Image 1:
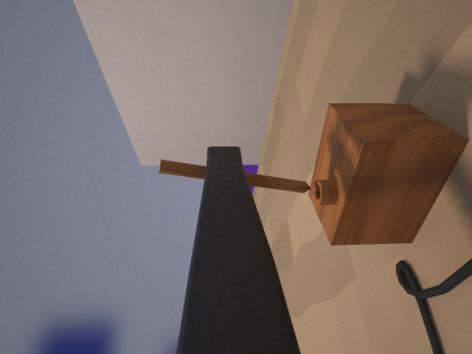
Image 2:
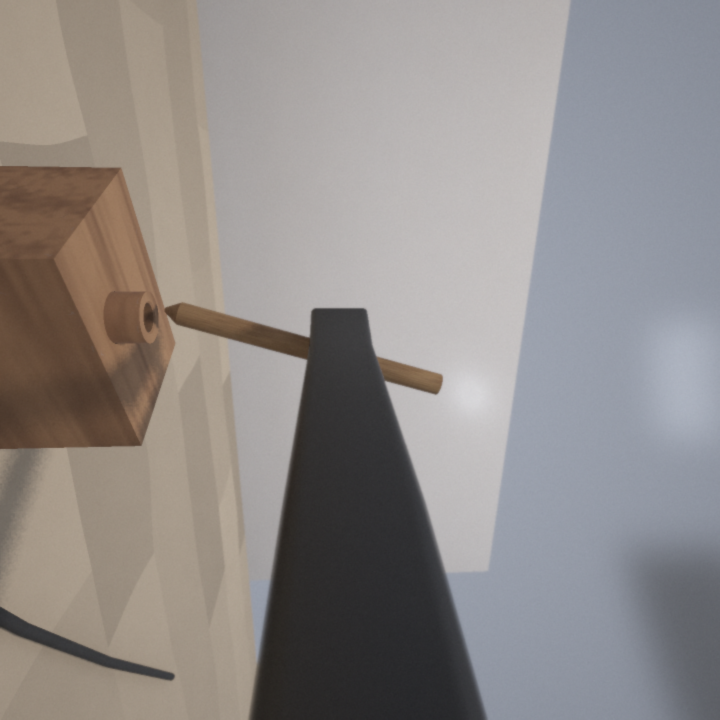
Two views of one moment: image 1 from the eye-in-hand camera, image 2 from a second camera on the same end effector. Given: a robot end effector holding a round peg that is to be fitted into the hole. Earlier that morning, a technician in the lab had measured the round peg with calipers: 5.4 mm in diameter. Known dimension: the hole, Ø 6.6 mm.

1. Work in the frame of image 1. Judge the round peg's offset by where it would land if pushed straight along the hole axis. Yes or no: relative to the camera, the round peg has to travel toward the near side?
Yes
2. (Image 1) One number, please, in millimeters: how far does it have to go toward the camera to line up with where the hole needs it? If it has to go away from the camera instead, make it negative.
+2.3 mm
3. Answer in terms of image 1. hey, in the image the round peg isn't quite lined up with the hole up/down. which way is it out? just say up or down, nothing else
up
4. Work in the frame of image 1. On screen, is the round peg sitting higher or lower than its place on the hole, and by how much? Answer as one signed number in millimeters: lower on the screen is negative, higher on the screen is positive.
+2.0 mm
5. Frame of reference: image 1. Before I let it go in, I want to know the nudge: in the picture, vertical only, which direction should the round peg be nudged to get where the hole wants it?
Down
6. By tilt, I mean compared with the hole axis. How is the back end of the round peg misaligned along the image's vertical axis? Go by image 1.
Tilted up
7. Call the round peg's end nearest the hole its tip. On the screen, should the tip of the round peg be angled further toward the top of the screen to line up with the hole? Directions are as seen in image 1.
Yes
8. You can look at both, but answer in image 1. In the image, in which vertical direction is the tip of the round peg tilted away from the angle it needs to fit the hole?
Down
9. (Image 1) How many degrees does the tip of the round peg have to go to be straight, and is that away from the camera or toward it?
15°, toward the camera
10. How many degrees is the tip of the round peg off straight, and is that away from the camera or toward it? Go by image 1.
15°, away from the camera
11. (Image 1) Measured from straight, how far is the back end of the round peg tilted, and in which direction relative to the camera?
15°, toward the camera
